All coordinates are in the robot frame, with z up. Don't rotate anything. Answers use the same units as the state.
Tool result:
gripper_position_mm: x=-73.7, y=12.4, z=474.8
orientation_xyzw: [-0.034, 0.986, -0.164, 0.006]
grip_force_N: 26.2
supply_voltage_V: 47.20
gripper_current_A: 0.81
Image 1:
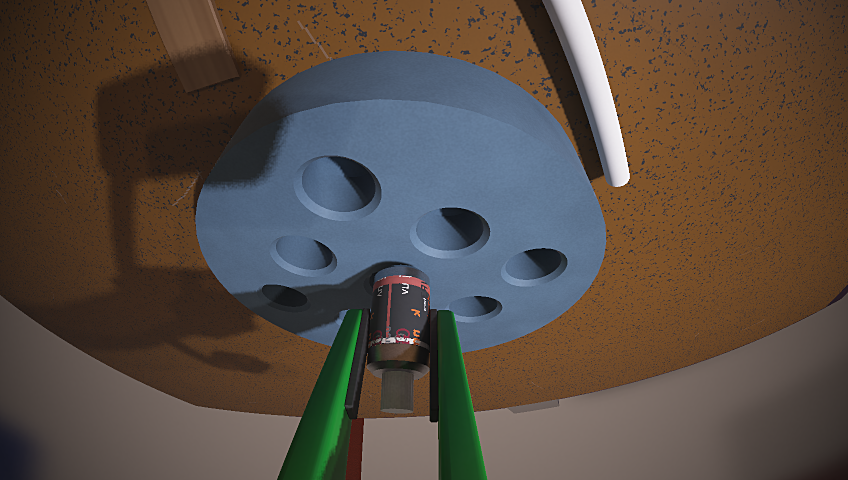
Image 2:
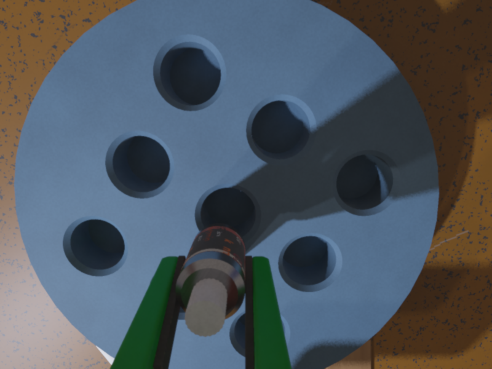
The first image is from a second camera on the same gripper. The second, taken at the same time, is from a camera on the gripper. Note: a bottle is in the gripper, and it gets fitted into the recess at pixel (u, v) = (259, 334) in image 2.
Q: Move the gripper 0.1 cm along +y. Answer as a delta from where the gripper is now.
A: x=0.0, y=1.0, z=0.0
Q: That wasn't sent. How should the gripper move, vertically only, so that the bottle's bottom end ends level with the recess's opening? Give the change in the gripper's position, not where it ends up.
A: x=0.0, y=0.0, z=-2.3
